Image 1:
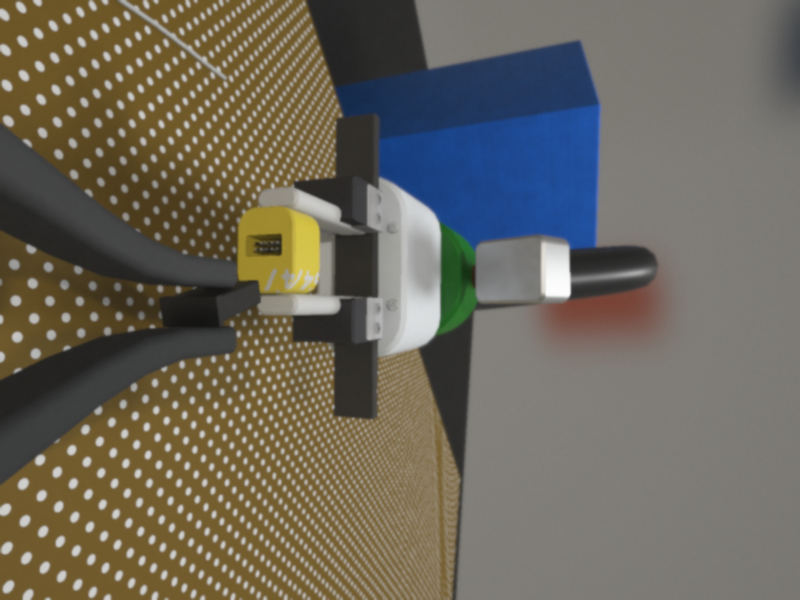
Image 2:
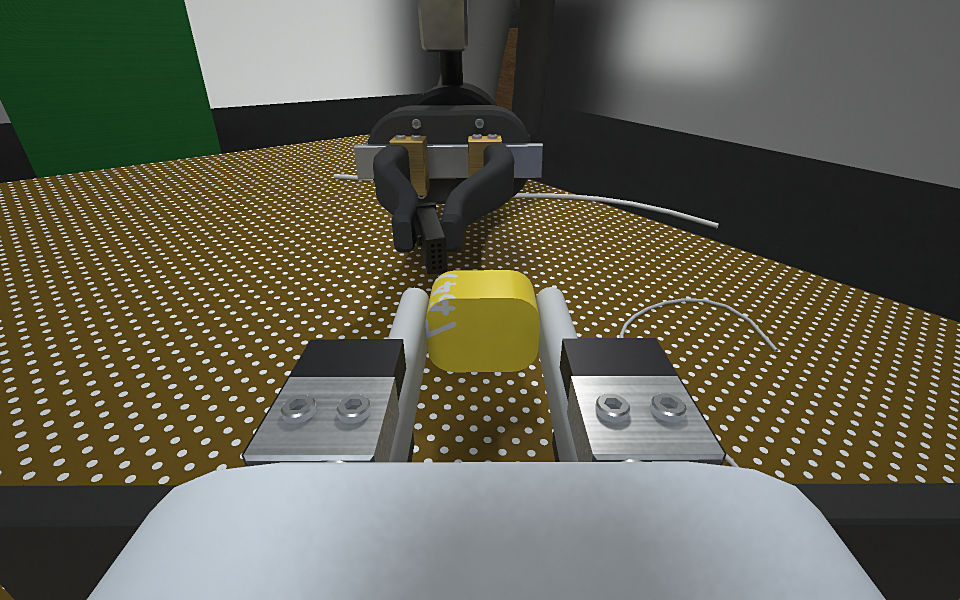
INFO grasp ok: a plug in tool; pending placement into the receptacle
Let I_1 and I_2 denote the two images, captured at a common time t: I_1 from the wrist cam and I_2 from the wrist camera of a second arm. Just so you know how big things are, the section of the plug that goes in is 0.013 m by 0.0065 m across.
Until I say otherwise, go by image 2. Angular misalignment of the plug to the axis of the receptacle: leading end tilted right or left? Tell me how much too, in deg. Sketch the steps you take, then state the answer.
Leading end at (436, 256)
20 mm back along its center line: (427, 226)
If it were straight, that would be at (441, 233)
The difference has a component of 14.3 px left
At about 2.91 px/mm, that's 14.3 / 2.91 = 4.9 mm
Its tail end leans asin(4.9 / 20) = 14° that way, so its leading end points right
Final answer: right, 14°

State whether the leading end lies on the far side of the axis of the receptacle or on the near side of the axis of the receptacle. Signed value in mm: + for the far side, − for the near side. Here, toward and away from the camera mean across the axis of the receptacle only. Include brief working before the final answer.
Image 2: leading end at (436, 256), receptacle at (487, 306)
Image 1: leading end at (238, 292), receptacle at (263, 245)
Let g be the gap along the axis, d the offset away from image 2's camera, and s the offset to the right in image 2
s ≈ -16.0 mm
In image 2 it looks 15.6 mm out along the axis: 0.49 g - 0.86 d - 0.11 s = 15.6
In image 1 it looks 4.3 mm out along the axis: 0.57 g + 0.78 d + 0.26 s = 4.3
Solving: g = 20.7 mm, d = -4.3 mm
Final answer: -4.3

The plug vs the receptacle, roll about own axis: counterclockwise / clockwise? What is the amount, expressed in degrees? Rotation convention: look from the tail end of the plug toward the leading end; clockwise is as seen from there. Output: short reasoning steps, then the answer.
Across its leading end, its midline runs from (426, 257) to (446, 255)
Matched to the receptacle, that would run from (426, 257) to (446, 255)
So it's rolled about 0°
Final answer: 0°

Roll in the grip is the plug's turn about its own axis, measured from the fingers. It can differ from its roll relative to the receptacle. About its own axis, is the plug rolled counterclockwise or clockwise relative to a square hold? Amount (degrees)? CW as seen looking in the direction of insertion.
counterclockwise, 1°

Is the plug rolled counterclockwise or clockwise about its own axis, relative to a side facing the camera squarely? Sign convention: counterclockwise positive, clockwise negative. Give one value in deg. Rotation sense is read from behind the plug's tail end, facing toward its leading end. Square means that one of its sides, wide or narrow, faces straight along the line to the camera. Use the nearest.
11

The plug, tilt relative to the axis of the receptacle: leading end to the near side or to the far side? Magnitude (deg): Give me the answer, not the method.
far side, 7°

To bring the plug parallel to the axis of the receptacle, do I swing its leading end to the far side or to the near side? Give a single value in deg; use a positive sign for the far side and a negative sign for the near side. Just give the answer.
-7

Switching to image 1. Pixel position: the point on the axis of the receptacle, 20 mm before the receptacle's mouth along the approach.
(221, 236)

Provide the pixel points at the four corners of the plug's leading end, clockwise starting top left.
(215, 280), (259, 279), (261, 303), (218, 303)

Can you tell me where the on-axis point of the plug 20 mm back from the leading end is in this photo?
(197, 309)

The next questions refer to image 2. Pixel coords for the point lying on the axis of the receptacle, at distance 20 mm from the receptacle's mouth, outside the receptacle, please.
(486, 274)

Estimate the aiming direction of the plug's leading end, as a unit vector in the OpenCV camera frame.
[0.23, 0.59, -0.77]

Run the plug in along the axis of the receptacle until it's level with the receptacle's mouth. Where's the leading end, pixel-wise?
(429, 286)

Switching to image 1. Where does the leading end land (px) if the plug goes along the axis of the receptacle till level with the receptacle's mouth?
(279, 294)

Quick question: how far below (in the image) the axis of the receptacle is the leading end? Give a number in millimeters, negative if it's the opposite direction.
14.5

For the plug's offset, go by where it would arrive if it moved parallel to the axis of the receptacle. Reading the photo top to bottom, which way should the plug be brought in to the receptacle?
Toward the top
